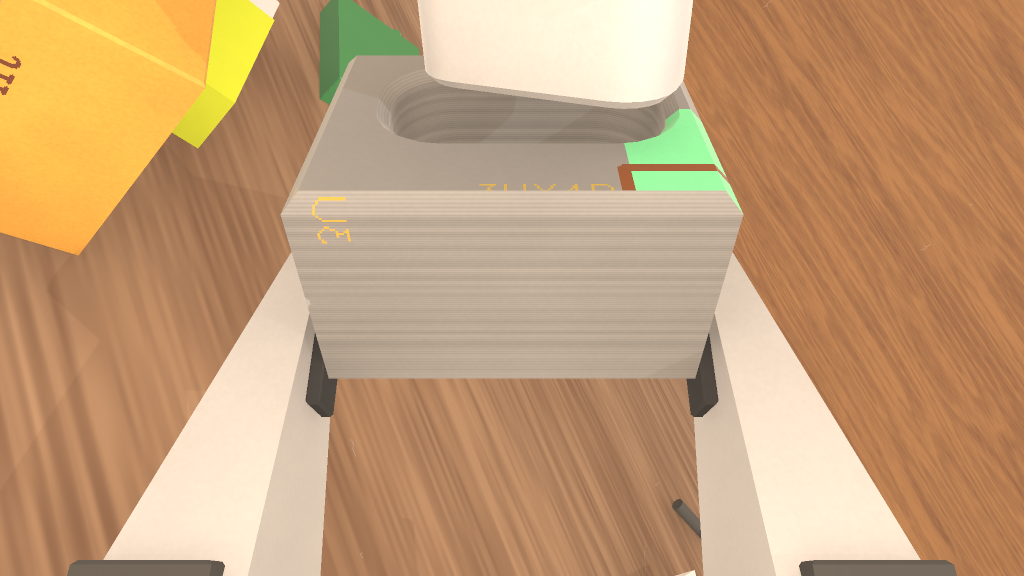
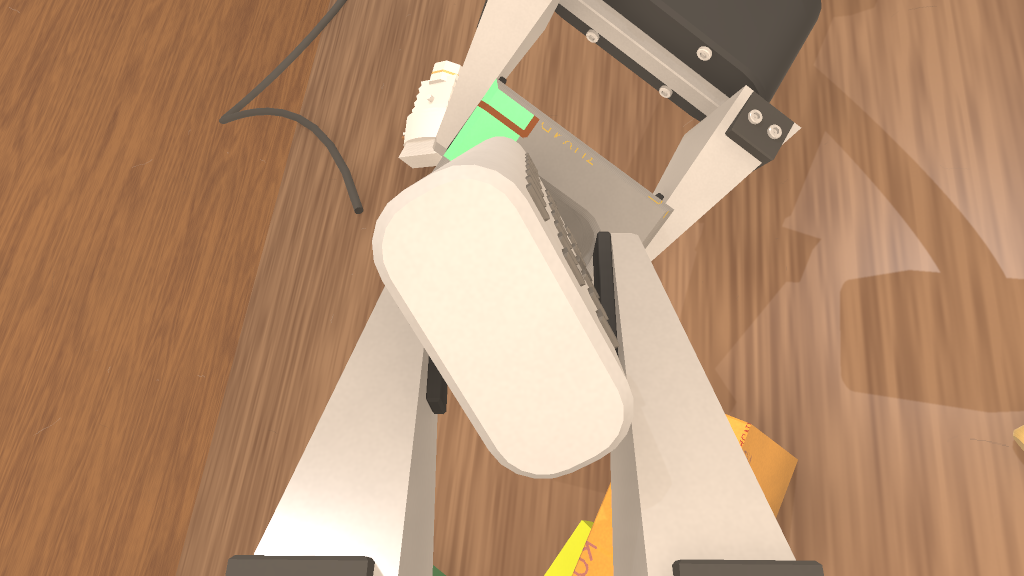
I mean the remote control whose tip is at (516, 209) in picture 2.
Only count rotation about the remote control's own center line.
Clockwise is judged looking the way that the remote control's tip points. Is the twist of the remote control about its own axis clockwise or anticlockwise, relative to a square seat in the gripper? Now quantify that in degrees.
anticlockwise, 29.2°

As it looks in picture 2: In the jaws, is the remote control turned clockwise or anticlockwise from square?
anticlockwise
